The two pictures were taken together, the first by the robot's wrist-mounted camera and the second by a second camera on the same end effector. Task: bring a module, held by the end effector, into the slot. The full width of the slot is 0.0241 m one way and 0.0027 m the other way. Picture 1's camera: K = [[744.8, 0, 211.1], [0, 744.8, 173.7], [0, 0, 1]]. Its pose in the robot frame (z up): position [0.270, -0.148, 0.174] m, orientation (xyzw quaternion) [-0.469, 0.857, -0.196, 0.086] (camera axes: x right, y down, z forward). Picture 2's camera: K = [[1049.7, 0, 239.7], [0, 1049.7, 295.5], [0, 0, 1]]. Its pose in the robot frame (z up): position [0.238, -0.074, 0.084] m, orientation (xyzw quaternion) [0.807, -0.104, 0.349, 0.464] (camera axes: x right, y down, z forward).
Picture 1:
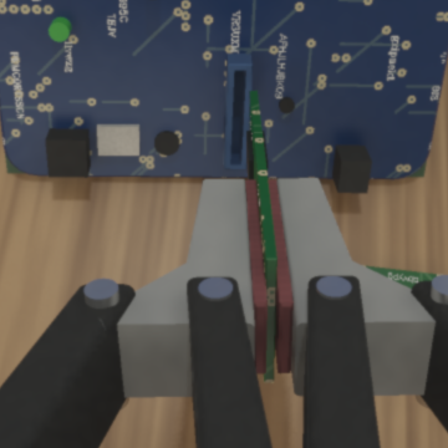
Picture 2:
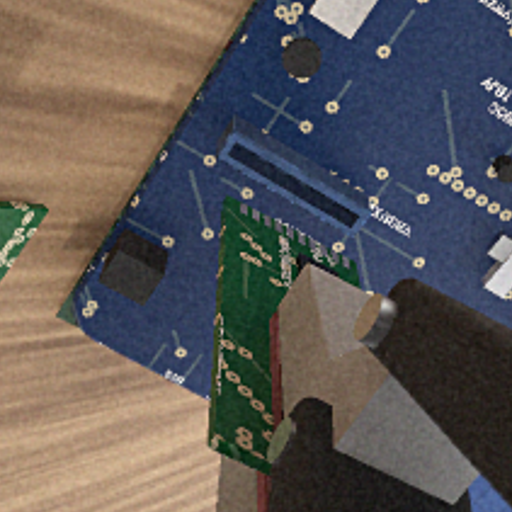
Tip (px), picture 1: (253, 139)
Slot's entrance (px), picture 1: (238, 119)
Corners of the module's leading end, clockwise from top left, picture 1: (249, 90), (257, 90), (256, 185), (249, 185)
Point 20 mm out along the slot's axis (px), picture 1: (243, 159)
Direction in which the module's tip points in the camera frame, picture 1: [0.01, -0.48, 0.88]
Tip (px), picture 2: (289, 232)
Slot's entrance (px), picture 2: (294, 186)
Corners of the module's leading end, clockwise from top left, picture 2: (227, 194), (355, 261), (350, 269), (221, 202)
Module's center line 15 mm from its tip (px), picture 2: (293, 277)
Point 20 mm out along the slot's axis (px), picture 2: (296, 241)
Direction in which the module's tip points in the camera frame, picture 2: [0.01, -0.48, 0.88]
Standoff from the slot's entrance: 12 mm
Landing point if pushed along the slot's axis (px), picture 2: (289, 200)
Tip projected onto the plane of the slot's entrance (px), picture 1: (249, 116)
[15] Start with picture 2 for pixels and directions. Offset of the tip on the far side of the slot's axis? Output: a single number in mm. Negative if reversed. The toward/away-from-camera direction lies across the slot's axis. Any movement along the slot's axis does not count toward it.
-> 3
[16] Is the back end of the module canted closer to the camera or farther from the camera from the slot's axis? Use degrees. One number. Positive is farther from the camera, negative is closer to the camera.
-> -1
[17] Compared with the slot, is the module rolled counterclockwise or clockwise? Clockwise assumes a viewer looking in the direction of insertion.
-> Counterclockwise
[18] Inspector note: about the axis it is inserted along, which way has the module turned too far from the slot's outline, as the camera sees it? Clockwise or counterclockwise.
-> counterclockwise
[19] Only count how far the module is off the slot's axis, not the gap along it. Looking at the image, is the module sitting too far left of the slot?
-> Yes
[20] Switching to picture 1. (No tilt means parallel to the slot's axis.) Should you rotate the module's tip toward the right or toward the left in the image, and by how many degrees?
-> Toward the left, 2°
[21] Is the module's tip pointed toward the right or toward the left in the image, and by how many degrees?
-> Toward the right, 2°
